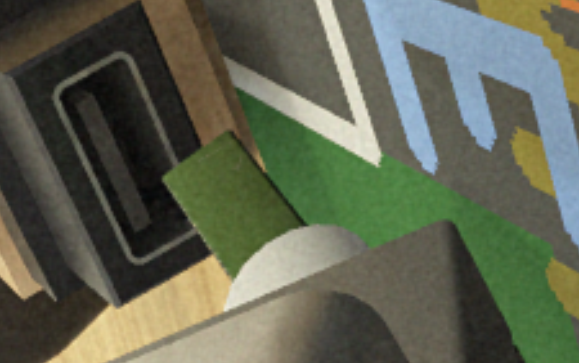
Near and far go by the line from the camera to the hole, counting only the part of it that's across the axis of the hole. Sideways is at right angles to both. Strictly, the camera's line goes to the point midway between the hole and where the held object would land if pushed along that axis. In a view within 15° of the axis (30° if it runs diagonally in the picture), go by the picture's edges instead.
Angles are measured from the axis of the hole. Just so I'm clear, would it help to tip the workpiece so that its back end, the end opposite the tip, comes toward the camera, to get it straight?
Yes
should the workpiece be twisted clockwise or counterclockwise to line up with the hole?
clockwise
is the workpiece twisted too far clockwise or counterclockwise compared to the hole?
counterclockwise
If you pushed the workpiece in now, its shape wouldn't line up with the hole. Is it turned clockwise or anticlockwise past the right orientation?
It's turned anticlockwise past it.
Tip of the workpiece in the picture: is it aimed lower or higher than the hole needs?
higher
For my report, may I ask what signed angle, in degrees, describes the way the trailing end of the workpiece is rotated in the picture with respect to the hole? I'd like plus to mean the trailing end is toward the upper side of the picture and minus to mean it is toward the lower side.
-13°
